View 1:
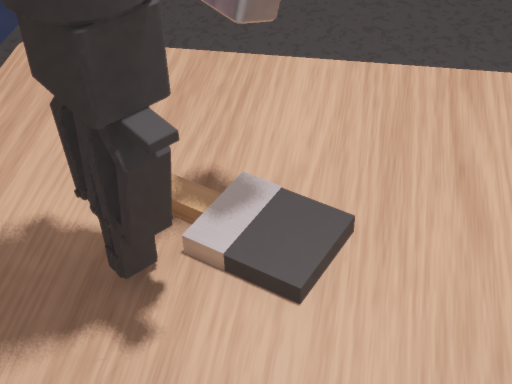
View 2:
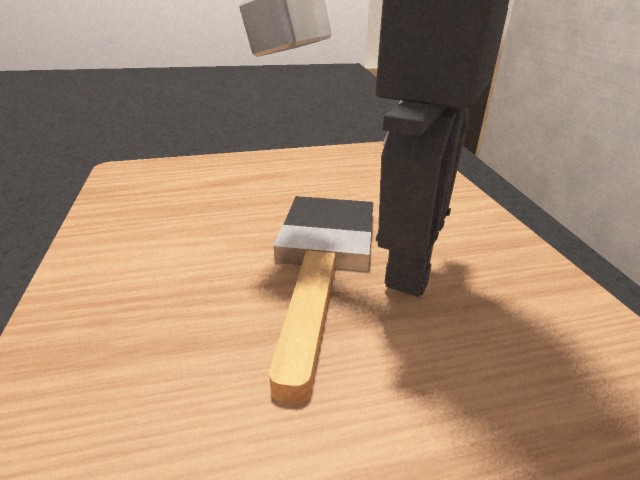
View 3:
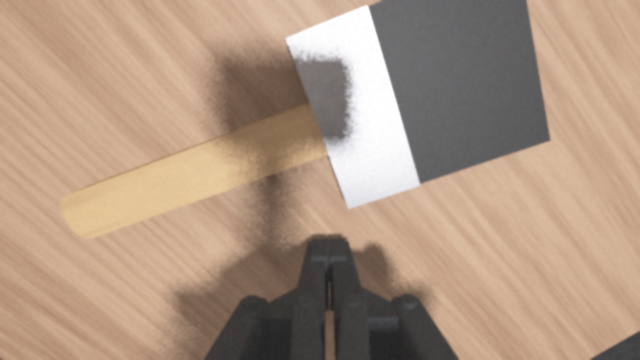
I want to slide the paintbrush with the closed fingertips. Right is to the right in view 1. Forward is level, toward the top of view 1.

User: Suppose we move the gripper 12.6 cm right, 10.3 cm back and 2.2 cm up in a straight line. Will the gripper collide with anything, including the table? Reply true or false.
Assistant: false
